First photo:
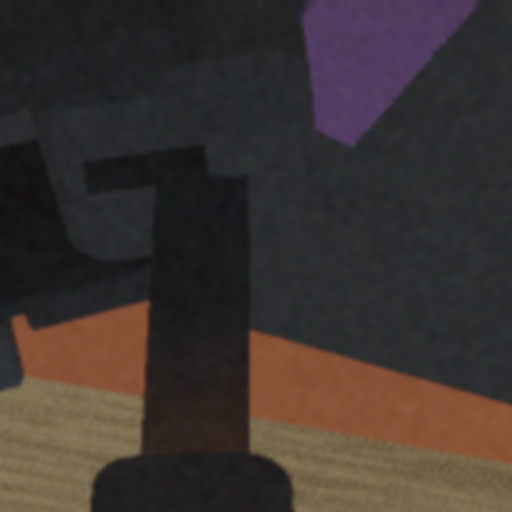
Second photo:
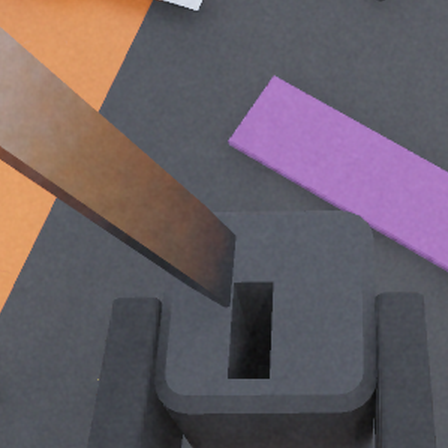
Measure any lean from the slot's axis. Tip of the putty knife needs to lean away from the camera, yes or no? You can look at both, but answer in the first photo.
No

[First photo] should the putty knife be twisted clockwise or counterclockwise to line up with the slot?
counterclockwise

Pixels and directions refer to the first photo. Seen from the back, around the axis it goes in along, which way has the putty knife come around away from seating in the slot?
Clockwise

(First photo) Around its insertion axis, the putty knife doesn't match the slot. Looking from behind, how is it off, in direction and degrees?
Clockwise by 3°

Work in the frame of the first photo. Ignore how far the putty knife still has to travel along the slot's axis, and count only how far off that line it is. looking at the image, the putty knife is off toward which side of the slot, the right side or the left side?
the right side

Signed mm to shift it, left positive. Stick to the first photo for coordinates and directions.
6 mm

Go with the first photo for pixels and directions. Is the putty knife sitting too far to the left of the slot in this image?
No

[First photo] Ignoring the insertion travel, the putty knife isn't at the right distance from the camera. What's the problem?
It's too close to the camera.

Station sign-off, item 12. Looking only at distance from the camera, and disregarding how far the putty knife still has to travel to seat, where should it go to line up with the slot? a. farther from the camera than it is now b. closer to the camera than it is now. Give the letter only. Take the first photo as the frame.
a

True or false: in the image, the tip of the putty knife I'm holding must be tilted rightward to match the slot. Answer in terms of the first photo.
False

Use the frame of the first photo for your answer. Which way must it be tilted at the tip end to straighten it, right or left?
left

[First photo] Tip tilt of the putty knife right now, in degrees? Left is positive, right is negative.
-6°
